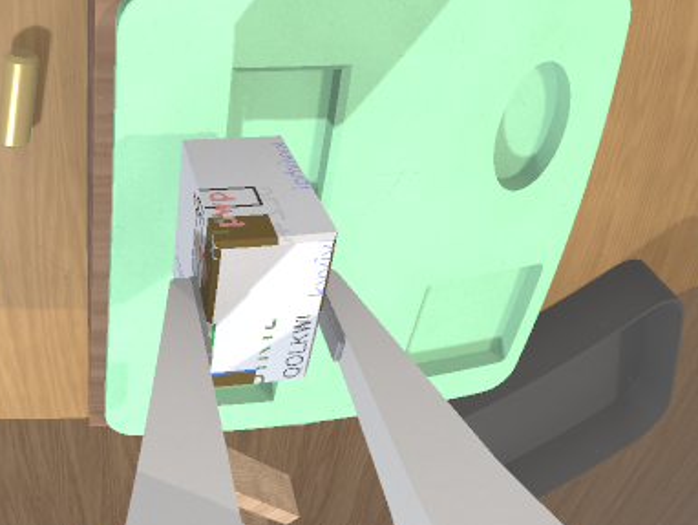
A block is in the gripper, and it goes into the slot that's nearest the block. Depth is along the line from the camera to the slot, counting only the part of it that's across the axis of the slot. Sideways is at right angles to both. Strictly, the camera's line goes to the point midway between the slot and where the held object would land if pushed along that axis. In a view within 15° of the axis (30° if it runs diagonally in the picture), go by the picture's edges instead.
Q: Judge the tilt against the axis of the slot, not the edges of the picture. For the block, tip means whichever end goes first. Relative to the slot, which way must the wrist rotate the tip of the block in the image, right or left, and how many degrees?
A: Right, 2 degrees

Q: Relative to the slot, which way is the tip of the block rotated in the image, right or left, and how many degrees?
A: Left, 2 degrees

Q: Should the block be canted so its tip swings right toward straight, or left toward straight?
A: Right

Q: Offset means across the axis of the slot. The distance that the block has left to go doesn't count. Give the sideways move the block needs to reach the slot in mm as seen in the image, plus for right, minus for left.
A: +15.0 mm

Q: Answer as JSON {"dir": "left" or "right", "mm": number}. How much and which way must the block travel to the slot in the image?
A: {"dir": "right", "mm": 15.0}
